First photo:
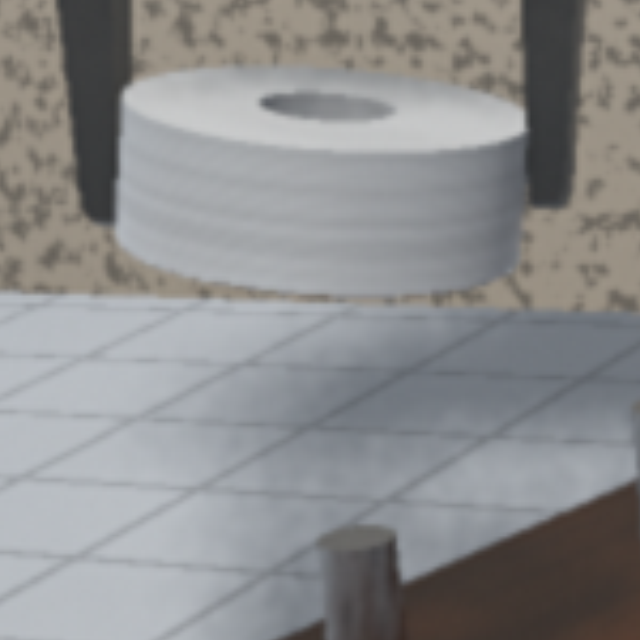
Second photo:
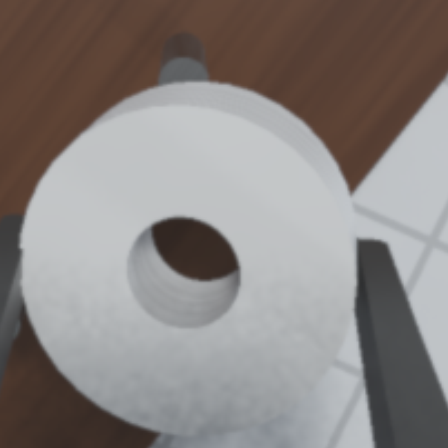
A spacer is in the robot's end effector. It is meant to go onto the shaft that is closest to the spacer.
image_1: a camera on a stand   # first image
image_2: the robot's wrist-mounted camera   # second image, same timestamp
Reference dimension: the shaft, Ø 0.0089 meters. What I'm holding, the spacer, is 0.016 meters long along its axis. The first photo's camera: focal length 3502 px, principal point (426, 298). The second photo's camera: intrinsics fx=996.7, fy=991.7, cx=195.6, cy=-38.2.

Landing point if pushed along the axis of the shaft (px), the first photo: (346, 494)

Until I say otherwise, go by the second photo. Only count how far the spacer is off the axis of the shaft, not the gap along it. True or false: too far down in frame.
True
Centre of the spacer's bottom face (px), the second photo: (201, 231)
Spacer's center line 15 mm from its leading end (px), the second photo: (184, 269)

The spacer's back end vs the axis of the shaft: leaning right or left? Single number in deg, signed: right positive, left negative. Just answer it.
-10

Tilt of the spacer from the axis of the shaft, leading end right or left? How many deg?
Right, 10°
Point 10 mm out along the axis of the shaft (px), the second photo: (183, 94)
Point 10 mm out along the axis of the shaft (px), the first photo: (346, 450)
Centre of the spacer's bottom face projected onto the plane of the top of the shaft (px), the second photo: (198, 173)
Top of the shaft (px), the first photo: (355, 537)
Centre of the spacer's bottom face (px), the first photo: (318, 246)
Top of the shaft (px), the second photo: (183, 82)
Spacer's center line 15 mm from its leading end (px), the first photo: (326, 116)
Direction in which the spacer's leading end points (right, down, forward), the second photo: [0.16, -0.08, 0.98]
